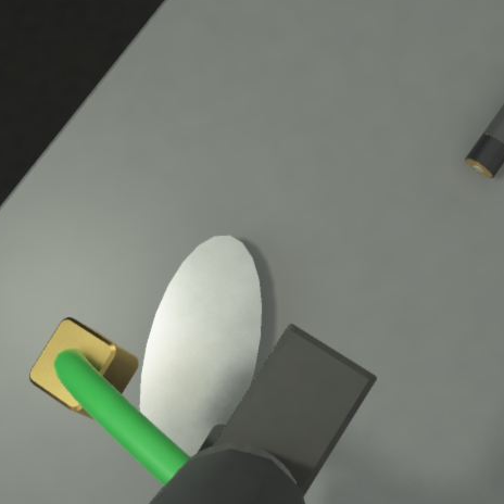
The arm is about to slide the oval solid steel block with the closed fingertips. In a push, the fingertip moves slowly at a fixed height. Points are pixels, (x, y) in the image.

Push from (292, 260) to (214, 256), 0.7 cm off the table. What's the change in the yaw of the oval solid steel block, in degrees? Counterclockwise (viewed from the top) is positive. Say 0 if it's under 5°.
21

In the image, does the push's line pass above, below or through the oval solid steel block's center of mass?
Above it

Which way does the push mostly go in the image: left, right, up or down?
left
